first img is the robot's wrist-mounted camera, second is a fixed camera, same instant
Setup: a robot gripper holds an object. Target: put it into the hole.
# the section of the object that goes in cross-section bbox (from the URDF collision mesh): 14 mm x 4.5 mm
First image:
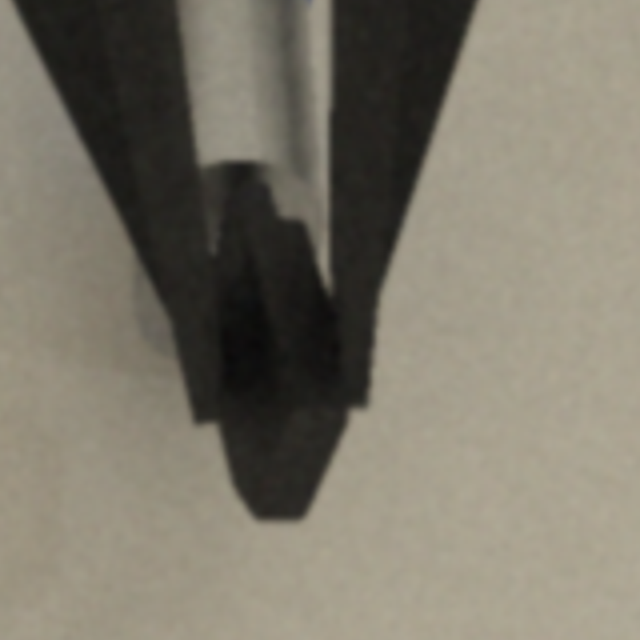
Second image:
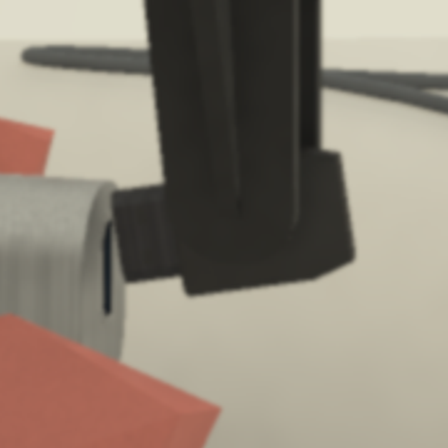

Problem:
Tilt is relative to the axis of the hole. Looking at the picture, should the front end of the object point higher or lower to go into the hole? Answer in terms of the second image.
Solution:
higher
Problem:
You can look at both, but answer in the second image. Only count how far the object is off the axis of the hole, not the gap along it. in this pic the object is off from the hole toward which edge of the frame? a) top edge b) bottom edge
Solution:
a
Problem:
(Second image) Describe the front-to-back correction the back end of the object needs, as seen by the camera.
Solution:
Leaning toward the camera
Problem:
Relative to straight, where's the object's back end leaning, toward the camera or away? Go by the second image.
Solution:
It's leaning away from the camera.
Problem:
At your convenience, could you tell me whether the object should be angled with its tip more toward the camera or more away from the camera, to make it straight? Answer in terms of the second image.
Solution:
Away
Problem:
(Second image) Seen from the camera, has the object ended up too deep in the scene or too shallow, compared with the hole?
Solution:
Too shallow
